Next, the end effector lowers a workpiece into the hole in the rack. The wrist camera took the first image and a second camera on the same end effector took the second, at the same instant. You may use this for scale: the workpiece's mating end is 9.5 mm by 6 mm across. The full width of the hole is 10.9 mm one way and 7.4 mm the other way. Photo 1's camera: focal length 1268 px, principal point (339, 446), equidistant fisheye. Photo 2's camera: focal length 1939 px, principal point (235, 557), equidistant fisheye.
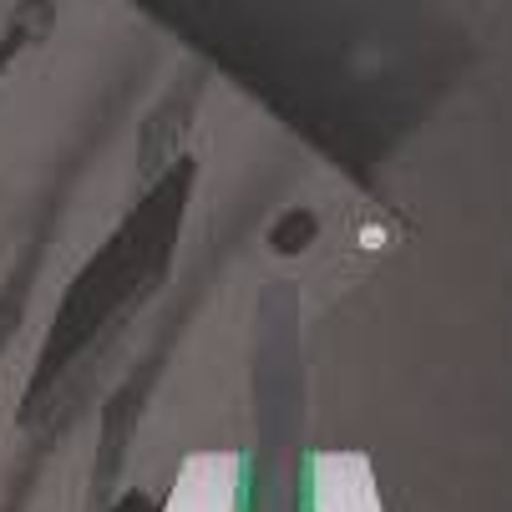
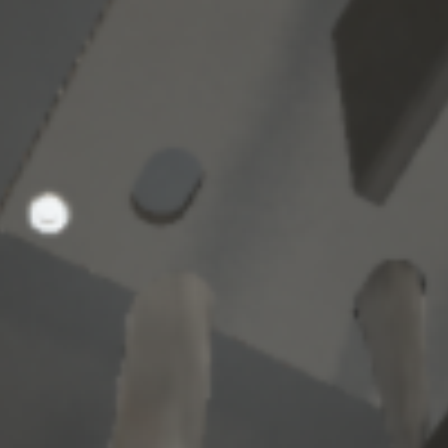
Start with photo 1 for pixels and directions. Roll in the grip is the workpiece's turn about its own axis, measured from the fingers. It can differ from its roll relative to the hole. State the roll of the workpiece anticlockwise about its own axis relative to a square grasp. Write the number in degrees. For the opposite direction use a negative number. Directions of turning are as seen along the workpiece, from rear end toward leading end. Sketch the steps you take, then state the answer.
Across its leading end, its midline runs from (264, 293) to (297, 286)
Square in the fingers, that would run from (264, 289) to (297, 289)
So it's rolled about 12° anticlockwise
Answer: +12

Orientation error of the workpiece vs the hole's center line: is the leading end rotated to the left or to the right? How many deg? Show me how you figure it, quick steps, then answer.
Leading end at (281, 289)
50 mm back along its center line: (277, 449)
If it were straight, that would be at (266, 457)
The difference has a component of 10.2 px to the right
At about 7.29 px/mm, that's 10.2 / 7.29 = 1.4 mm
Its rear end leans asin(1.4 / 50) = 2° that way, so its leading end points to the left
Answer: 2° left

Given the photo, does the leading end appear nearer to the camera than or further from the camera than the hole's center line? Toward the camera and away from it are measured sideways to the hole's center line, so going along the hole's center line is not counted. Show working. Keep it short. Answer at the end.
Photo 1: leading end at (281, 289), hole at (293, 231)
Photo 2: leading end at (173, 287), hole at (166, 187)
Let g be the gap along the axis, d the offset away from photo 1's camera, and s the offset to the right in photo 1
s ≈ -1.4 mm
In photo 1 it looks 10.1 mm out along the axis: 0.42 g + 0.91 d + 0.01 s = 10.1
In photo 2 it looks 11.1 mm out along the axis: 0.4 g - 0.89 d + 0.21 s = 11.1
Solving: g = 26.3 mm, d = -1.0 mm
Answer: Nearer

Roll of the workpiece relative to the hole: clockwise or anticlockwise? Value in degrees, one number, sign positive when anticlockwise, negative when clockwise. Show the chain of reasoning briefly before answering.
Across its leading end, its midline runs from (264, 293) to (297, 286)
Matched to the hole, that would run from (270, 300) to (292, 278)
So it's rolled about 36° clockwise
Answer: -36

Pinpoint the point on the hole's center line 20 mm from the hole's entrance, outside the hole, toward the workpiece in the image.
(290, 279)

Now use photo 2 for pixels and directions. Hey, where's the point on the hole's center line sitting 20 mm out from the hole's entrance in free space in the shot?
(161, 257)

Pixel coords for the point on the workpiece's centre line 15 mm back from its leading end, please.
(166, 356)

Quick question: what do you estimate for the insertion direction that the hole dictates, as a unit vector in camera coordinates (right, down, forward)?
[0.00, -0.57, 0.82]

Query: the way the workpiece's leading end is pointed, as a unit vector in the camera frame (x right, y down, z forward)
[0.02, -0.59, 0.80]

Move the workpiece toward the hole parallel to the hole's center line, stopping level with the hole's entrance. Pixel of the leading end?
(179, 193)

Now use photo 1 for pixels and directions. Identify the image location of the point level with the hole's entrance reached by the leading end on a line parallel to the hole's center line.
(286, 226)

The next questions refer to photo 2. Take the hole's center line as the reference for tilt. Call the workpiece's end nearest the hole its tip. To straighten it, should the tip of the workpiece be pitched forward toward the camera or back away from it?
The tip should be pitched back away from the camera.
